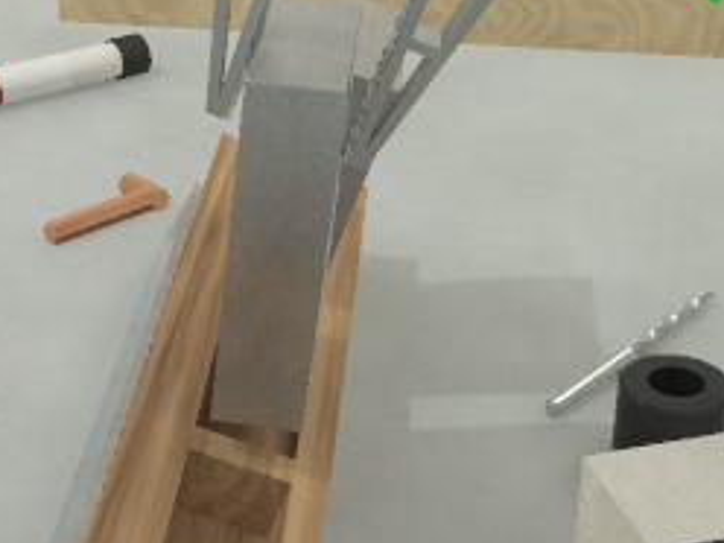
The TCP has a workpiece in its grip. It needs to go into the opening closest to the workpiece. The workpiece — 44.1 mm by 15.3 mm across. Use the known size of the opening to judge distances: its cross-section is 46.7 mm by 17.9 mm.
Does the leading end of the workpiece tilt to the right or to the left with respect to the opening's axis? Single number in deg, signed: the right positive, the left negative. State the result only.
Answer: 13
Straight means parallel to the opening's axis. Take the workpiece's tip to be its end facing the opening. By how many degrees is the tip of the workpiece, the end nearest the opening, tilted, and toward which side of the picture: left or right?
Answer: 13° to the right
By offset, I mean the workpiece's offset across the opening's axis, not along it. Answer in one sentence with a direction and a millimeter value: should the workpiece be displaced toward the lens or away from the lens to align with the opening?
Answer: It should be displaced 5 mm away from the lens.
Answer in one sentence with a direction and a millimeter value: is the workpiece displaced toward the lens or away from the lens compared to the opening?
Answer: It is displaced 5 mm toward the lens.
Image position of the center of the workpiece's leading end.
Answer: (269, 361)
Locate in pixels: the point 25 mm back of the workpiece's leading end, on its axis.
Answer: (285, 234)
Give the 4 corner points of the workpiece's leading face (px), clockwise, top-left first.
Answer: (240, 298), (321, 310), (302, 433), (209, 420)
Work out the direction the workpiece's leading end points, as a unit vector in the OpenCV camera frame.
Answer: [-0.13, 0.85, 0.50]
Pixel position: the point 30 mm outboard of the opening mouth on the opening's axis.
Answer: (316, 232)
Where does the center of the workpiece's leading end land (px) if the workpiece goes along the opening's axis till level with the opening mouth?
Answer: (259, 385)
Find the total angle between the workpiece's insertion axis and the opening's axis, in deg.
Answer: 13 deg
